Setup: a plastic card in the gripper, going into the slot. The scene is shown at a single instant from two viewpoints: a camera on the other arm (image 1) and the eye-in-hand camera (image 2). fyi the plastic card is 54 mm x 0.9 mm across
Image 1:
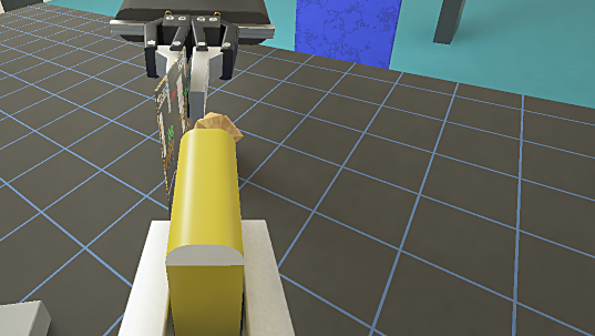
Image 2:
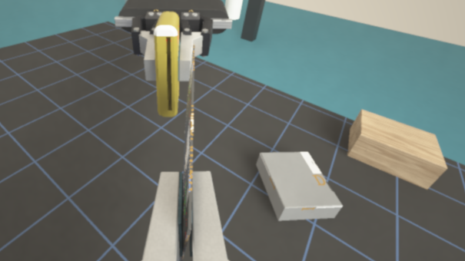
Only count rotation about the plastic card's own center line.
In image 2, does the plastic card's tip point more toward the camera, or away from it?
away
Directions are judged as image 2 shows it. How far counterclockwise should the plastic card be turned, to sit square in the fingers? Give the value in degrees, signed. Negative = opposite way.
5
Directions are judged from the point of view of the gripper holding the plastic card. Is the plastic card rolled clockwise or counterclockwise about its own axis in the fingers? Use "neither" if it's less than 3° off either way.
clockwise
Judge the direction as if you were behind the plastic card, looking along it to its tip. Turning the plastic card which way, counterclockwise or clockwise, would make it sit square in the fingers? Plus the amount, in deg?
counterclockwise, 5°
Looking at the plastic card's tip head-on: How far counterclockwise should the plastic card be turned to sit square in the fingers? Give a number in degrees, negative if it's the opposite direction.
-5
